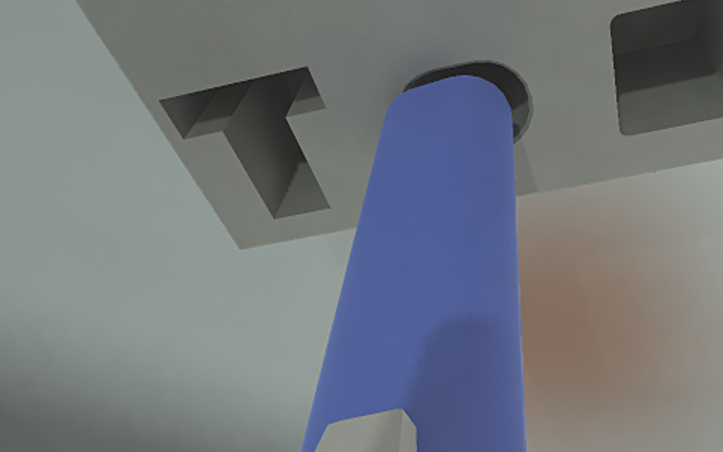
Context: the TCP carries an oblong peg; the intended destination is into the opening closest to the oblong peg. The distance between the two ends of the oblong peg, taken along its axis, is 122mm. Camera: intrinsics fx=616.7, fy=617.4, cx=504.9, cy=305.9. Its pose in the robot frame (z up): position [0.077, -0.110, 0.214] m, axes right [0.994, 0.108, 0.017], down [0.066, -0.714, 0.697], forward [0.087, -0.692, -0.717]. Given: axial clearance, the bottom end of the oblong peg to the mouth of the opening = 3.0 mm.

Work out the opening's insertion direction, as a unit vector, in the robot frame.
[0.00, 0.00, -1.00]
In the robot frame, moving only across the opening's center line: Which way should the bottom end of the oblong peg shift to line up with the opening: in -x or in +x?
+x
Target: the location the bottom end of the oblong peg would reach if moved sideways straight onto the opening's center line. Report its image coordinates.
x=464, y=118
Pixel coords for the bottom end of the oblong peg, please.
x=448, y=122
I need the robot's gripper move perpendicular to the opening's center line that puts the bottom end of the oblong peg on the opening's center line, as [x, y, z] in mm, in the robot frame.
[4.4, 1.8, 0.0]
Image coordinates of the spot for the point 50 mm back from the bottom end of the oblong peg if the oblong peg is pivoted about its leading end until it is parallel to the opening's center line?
x=436, y=236
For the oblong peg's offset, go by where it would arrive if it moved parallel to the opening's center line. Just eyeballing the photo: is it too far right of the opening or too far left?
It's too far left.
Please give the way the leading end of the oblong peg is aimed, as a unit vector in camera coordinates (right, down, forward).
[-0.01, -0.71, 0.70]
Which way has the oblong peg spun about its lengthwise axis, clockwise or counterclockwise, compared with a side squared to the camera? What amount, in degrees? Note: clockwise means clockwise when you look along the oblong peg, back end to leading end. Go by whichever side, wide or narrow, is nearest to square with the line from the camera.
Counterclockwise, 26°
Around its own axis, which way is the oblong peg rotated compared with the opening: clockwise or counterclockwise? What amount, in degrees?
Counterclockwise, 5°
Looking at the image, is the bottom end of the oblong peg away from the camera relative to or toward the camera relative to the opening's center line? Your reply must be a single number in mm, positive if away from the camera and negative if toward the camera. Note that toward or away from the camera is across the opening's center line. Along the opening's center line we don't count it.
+2
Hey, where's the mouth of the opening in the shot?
x=465, y=112
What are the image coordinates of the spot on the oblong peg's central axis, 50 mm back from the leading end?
x=436, y=239
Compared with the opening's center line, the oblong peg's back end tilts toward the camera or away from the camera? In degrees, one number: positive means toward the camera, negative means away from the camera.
-1
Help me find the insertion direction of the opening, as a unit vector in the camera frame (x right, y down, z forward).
[-0.02, -0.70, 0.72]
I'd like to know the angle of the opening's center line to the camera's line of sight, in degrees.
27°
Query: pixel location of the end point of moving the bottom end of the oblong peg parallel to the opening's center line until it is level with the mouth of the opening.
x=448, y=117
